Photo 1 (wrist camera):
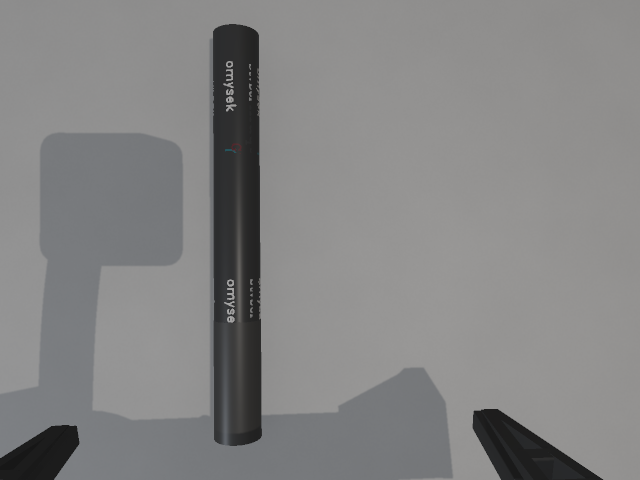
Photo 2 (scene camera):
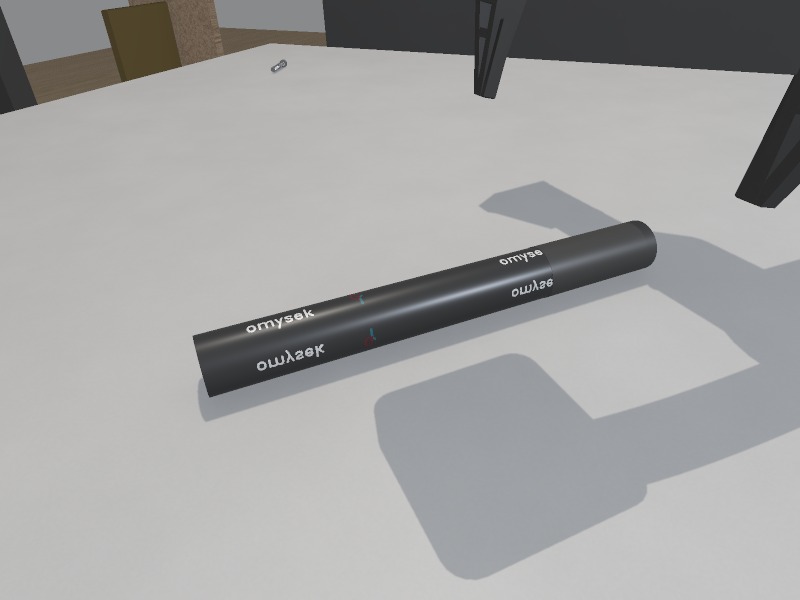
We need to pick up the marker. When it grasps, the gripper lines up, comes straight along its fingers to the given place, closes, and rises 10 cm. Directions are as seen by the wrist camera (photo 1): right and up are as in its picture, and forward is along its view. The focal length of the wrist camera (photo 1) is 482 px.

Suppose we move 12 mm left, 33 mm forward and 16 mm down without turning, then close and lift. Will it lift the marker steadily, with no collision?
Yes.

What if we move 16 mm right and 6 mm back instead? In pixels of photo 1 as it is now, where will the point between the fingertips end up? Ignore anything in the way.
(336, 433)
